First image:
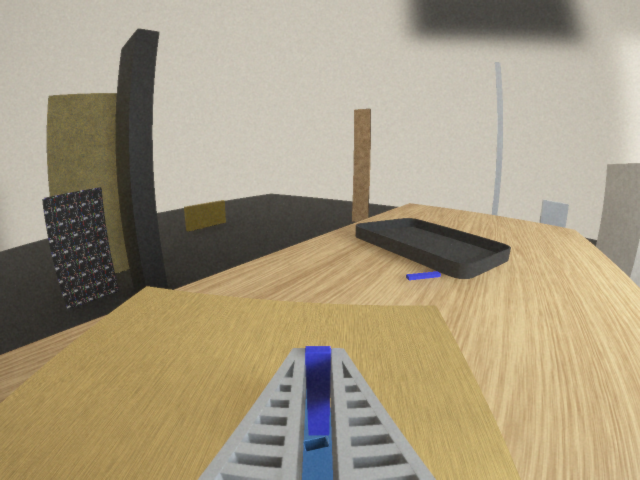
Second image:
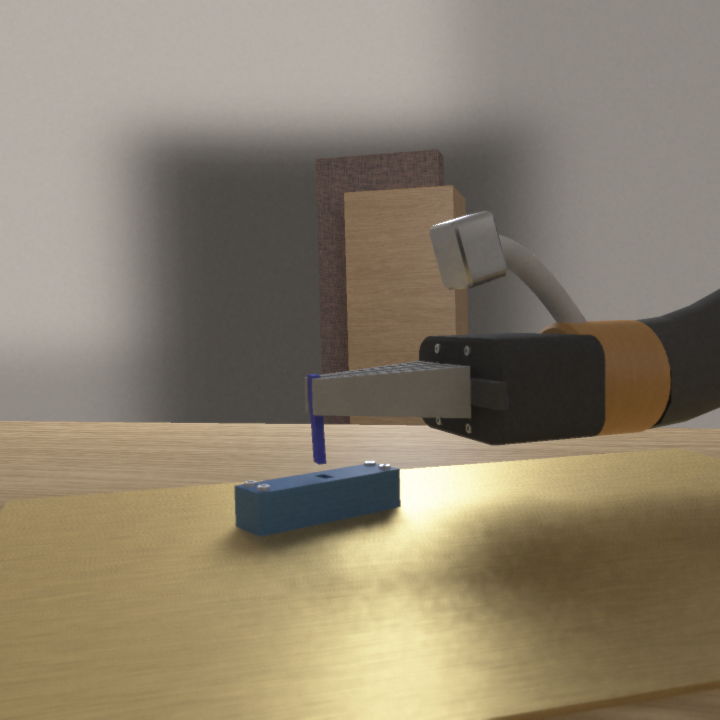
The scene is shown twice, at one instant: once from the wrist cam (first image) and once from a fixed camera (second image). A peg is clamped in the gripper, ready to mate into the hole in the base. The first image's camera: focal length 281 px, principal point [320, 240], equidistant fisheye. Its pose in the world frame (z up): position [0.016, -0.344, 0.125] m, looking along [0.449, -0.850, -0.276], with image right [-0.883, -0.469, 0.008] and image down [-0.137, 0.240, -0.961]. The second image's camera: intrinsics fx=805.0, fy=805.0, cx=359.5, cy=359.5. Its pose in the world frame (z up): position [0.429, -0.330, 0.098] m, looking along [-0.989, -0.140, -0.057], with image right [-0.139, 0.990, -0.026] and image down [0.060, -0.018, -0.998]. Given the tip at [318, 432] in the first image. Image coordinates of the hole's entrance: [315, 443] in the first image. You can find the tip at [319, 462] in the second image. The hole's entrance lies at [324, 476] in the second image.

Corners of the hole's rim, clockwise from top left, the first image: [303, 441], [324, 436], [328, 445], [306, 450]
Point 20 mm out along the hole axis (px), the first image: [315, 415]
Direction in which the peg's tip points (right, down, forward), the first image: [0.00, 0.97, 0.23]
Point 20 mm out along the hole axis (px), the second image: [323, 435]
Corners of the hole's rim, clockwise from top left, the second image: [314, 475], [323, 474], [334, 477], [325, 478]
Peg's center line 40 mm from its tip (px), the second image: [314, 381]
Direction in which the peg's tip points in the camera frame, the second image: [0.06, 0.99, 0.08]
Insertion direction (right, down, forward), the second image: [0.03, 1.00, 0.06]
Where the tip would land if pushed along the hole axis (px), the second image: [320, 476]
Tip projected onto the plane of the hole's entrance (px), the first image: [318, 440]
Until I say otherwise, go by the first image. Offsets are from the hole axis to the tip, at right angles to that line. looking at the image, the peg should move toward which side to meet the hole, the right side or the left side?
the left side
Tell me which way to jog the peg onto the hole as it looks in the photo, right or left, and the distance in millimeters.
Left, 1 millimeter
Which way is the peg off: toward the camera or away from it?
Away from the camera, 2 mm.
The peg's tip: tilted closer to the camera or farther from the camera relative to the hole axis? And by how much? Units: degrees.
Closer, 3°
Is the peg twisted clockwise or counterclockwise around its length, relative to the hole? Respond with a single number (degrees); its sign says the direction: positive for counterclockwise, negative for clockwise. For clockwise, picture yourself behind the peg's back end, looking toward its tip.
-17
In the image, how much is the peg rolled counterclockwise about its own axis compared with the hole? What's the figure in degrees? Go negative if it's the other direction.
-17
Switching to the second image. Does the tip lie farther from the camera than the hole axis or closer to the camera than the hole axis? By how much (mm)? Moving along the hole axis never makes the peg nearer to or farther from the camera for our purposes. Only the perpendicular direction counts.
Farther, 1 mm
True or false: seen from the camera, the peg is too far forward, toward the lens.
False
